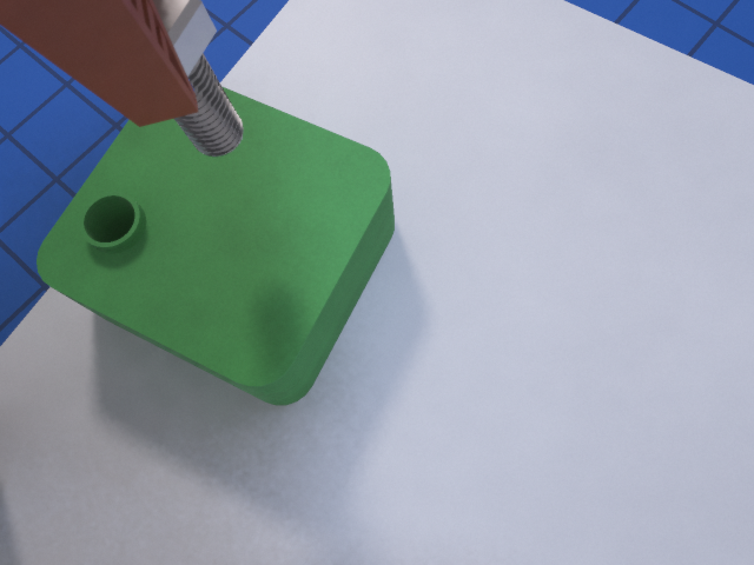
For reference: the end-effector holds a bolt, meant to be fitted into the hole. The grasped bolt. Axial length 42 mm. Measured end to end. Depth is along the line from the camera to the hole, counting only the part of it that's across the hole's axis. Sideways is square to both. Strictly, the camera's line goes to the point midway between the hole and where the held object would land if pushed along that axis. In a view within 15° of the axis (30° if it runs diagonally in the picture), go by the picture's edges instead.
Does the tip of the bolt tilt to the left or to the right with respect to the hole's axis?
right
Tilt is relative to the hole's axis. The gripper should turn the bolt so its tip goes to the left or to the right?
So the tip goes to the left.
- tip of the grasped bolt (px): (218, 134)
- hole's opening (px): (109, 218)
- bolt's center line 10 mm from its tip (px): (202, 109)
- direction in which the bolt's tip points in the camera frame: [0.08, 0.27, 0.96]
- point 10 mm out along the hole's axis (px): (90, 201)
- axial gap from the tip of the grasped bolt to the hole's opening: 25.6 mm
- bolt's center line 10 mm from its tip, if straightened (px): (204, 107)
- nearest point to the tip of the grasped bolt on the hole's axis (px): (56, 169)
